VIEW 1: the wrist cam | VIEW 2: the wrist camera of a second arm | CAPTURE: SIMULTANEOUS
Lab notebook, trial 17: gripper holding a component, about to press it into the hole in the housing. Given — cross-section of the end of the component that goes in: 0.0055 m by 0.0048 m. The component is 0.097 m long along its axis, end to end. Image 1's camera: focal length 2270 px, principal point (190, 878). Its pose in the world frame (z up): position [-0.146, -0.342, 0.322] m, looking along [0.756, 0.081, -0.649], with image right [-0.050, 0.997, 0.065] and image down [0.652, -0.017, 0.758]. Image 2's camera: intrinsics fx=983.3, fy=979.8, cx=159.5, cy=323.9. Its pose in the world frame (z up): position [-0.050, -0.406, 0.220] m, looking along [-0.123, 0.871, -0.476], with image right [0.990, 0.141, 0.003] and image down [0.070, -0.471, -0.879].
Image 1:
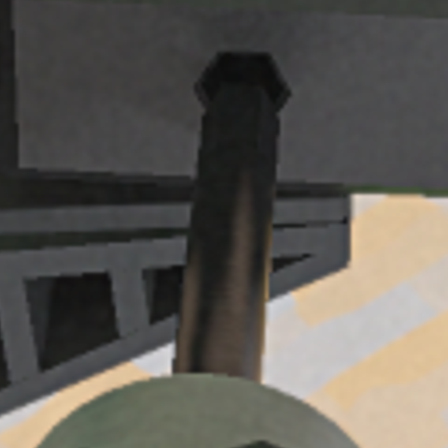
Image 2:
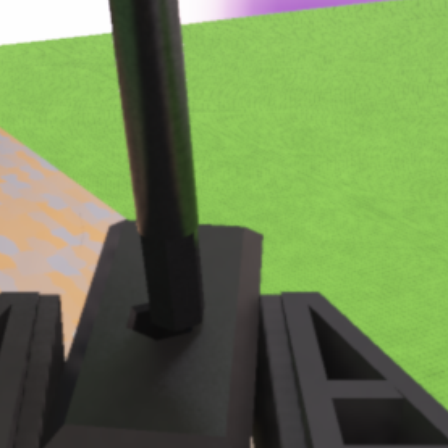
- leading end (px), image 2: (178, 317)
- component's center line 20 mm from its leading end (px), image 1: (228, 254)
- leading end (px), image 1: (241, 114)
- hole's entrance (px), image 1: (242, 91)
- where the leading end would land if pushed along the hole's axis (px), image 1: (241, 112)

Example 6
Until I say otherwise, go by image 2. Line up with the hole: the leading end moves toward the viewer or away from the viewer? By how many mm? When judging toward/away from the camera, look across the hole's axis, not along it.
0 mm
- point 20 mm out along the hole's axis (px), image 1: (231, 258)

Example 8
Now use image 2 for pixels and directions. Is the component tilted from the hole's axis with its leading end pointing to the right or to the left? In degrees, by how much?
6° right

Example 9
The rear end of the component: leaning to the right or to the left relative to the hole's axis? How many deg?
6° left
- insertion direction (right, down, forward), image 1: [0.05, -0.76, 0.64]

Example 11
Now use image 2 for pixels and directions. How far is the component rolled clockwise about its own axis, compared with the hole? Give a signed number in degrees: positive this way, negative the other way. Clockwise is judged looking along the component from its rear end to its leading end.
0
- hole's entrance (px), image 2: (161, 319)
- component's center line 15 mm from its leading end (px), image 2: (162, 174)
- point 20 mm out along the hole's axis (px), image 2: (161, 121)
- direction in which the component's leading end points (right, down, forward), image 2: [0.10, 0.81, 0.57]
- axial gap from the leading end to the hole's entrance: 0 mm
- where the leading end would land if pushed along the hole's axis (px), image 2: (178, 320)

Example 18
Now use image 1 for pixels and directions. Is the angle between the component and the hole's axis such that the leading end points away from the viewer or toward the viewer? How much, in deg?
6° away

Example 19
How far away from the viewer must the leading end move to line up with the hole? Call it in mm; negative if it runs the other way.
-2

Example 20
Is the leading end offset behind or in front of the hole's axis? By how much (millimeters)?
2 mm behind
